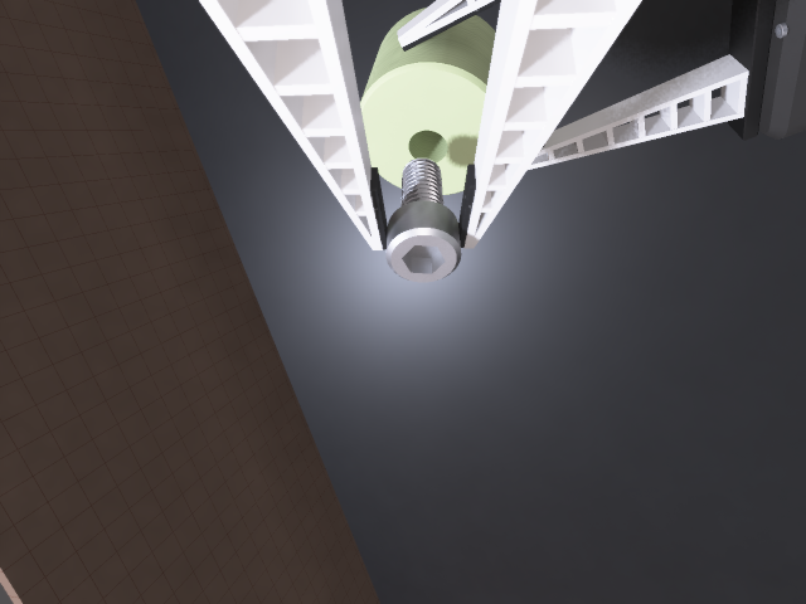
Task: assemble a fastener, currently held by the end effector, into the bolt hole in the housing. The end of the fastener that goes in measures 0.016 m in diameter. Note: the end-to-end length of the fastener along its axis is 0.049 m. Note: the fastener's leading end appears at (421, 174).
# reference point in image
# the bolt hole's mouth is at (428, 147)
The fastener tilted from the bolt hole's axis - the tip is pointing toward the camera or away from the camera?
away
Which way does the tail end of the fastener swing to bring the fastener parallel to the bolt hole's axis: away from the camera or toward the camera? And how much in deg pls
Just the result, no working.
away, 7°
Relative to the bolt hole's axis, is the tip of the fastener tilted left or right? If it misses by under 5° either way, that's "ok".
left
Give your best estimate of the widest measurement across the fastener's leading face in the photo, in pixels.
37 px
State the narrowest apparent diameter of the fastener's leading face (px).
31 px
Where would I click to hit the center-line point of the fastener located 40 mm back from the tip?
(423, 242)
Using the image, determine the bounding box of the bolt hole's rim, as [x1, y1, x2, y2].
[408, 130, 447, 163]
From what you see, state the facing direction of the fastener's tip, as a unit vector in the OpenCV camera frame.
[0.01, -0.76, 0.65]
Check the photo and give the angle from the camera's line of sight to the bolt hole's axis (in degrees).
37°
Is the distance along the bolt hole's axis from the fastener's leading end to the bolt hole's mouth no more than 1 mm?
no
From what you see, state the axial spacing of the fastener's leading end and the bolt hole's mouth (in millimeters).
20.0 mm
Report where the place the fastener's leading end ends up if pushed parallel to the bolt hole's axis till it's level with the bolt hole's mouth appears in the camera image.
(427, 143)
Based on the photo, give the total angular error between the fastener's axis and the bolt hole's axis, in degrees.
10°
